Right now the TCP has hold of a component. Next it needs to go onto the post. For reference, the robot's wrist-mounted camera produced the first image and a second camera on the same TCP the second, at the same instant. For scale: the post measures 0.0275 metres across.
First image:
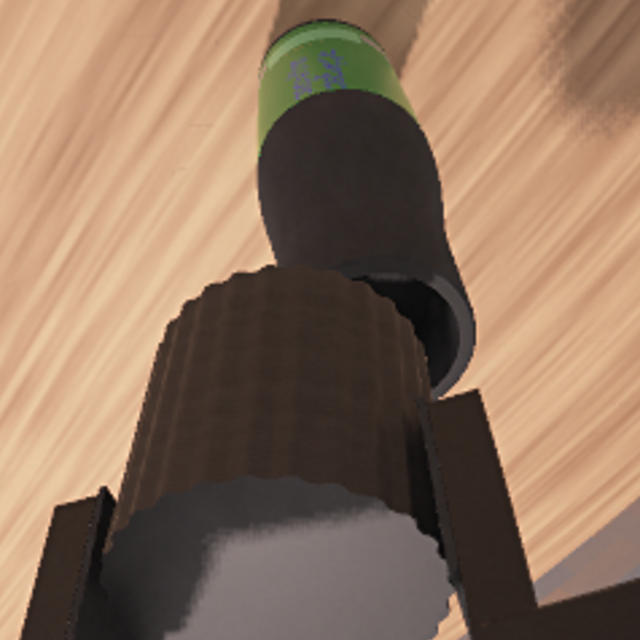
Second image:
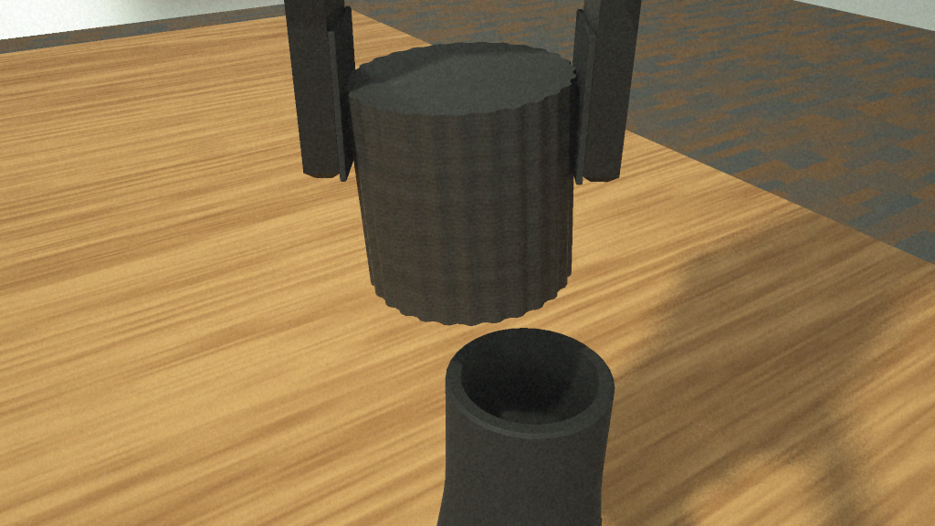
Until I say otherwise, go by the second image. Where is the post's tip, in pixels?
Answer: (529, 375)
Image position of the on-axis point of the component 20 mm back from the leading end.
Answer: (463, 152)
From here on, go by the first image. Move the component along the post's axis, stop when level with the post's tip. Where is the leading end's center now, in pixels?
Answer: (288, 313)
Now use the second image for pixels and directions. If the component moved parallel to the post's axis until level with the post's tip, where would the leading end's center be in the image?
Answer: (469, 340)
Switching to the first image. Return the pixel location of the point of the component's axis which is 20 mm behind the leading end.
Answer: (282, 507)
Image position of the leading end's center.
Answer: (291, 383)
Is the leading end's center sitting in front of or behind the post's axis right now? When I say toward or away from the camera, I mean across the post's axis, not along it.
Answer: In front
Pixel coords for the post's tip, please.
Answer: (379, 345)
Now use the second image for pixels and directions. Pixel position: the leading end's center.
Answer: (470, 266)
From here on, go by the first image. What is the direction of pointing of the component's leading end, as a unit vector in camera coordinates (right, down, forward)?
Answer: [0.15, -0.61, 0.78]
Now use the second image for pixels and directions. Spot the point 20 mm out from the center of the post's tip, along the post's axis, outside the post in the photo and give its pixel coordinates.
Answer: (536, 271)
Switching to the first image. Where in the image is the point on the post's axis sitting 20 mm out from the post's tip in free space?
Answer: (395, 442)
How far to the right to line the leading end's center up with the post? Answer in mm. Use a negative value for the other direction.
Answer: 12
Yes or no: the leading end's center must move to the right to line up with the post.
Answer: Yes
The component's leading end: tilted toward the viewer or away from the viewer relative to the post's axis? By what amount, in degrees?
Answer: 1 degree toward
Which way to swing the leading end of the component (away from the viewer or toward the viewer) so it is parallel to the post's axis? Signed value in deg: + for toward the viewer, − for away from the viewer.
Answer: -1
